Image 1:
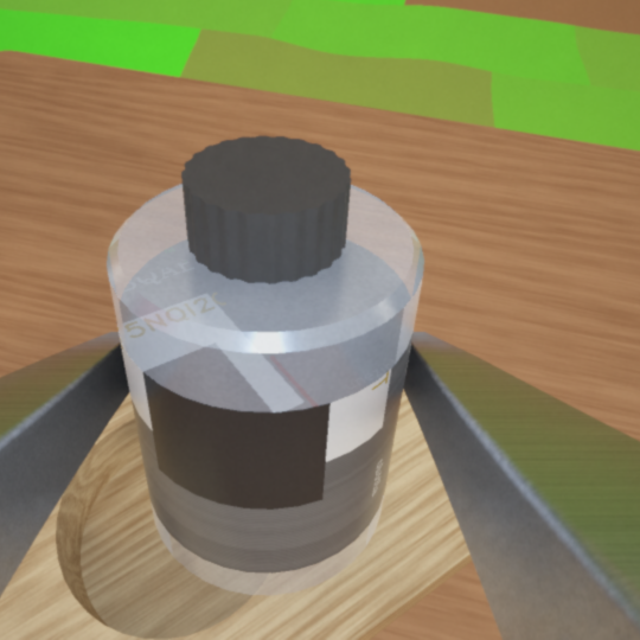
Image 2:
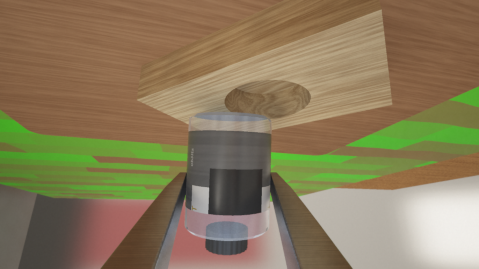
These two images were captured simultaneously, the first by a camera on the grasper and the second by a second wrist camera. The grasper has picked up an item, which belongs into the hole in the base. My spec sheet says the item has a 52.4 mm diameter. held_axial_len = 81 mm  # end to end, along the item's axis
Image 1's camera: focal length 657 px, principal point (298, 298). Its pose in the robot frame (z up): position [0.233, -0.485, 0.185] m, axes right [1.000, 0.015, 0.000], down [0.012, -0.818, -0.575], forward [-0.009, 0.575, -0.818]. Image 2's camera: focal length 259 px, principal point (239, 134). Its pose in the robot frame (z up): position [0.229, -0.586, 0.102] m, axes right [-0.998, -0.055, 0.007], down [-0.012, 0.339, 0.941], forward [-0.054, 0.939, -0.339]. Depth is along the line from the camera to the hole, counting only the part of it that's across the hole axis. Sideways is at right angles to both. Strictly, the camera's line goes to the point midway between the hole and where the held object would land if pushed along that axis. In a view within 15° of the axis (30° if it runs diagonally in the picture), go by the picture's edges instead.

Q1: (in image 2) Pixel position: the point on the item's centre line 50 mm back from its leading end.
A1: (228, 196)
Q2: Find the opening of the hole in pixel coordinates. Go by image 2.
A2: (267, 102)
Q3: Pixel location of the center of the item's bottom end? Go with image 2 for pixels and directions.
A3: (230, 117)
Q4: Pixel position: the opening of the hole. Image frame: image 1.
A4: (172, 511)
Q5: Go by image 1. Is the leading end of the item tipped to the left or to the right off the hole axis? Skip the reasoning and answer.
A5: left
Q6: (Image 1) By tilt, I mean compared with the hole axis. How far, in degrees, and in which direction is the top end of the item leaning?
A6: 7° to the right
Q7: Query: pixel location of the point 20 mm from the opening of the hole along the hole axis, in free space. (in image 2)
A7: (268, 131)
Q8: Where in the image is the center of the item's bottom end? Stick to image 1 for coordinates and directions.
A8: (268, 489)
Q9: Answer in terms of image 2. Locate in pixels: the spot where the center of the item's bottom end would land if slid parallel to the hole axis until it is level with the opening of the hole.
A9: (230, 103)
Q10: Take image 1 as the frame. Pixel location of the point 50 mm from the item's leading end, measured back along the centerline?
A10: (267, 324)
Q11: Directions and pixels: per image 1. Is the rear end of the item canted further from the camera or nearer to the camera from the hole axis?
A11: further
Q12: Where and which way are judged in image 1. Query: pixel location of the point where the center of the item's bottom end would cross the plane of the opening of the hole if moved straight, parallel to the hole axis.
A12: (269, 503)
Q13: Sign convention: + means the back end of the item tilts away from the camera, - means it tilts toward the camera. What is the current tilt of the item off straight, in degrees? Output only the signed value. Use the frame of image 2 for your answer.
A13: +17
